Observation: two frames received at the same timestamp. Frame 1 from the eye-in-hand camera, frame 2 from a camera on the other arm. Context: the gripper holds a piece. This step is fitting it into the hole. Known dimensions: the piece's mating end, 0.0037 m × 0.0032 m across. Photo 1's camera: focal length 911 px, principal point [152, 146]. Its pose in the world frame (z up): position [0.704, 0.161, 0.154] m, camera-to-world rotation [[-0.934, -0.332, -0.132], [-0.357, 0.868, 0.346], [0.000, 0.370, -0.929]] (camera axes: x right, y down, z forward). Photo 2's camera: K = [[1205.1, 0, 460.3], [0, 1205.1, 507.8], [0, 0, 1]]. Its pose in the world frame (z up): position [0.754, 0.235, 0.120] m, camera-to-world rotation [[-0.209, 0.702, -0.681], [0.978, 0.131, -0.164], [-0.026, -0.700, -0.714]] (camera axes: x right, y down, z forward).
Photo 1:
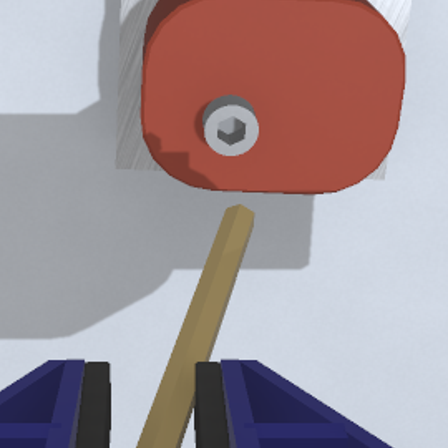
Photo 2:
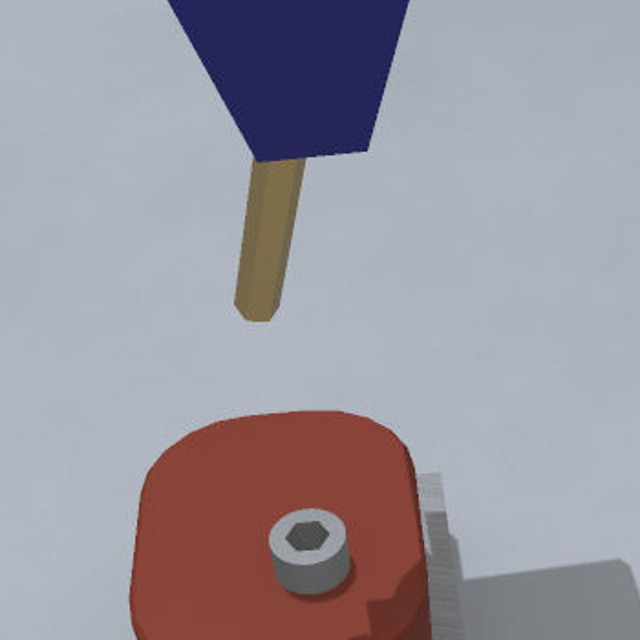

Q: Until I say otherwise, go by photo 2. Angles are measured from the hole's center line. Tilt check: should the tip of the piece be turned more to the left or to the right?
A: right

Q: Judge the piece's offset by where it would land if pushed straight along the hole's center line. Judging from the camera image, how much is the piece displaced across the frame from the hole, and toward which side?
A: 1.0 mm toward the left

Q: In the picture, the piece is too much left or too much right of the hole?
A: Too much left

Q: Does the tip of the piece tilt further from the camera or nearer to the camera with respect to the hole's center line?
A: Further

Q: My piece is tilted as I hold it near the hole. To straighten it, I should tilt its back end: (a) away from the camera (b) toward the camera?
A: a

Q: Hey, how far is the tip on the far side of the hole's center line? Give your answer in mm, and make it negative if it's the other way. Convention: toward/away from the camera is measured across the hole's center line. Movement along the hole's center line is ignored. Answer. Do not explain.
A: -1.3

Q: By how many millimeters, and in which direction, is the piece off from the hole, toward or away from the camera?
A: 1.3 mm toward the camera
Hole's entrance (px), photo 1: [231, 130]
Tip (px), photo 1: [240, 215]
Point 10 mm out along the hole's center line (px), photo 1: [237, 157]
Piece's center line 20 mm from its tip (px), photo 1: [195, 342]
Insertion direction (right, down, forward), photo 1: [0.00, -0.37, 0.93]
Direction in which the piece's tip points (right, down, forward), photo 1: [0.29, -0.55, 0.78]
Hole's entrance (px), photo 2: [307, 536]
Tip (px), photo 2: [256, 307]
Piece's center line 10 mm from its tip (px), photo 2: [269, 226]
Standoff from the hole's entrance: 29.3 mm
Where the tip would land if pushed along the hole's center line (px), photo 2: [299, 547]
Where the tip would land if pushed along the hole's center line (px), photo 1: [222, 125]

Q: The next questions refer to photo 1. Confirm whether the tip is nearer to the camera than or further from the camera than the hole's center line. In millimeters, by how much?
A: 1.2 mm nearer

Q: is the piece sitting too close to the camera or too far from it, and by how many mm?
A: too close to the camera, 1.2 mm
